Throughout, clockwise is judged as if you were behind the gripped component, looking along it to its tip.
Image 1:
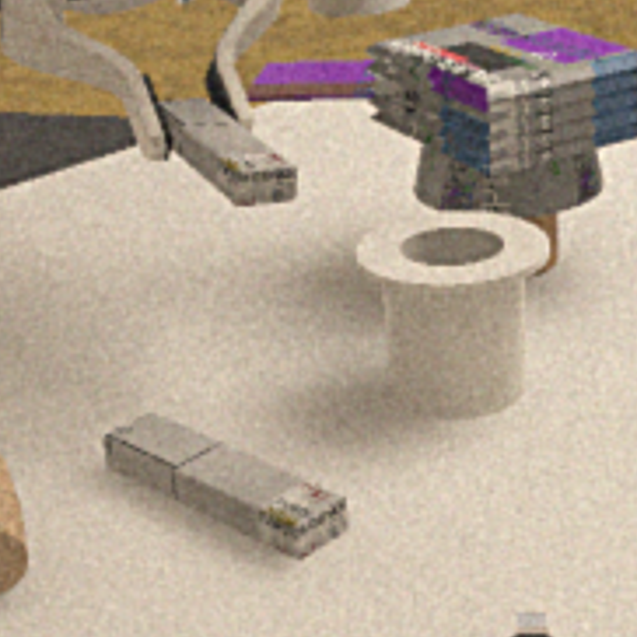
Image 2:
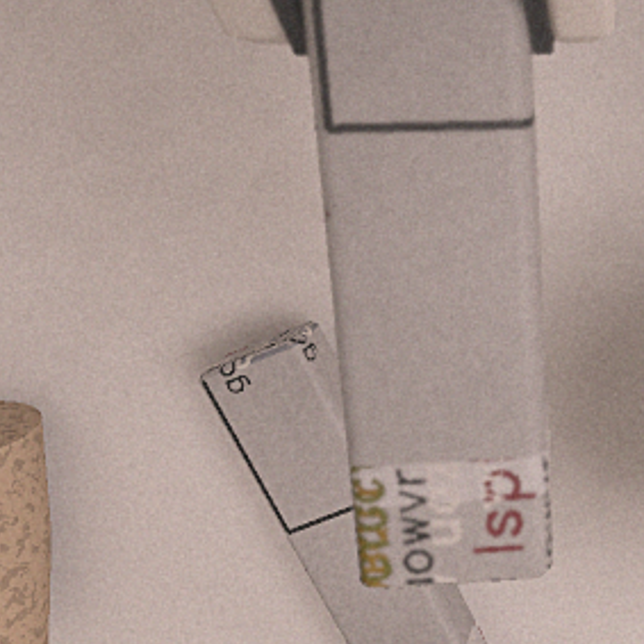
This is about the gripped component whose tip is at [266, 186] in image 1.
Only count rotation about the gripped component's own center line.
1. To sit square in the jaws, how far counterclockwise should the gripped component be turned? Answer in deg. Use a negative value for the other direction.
-6.4
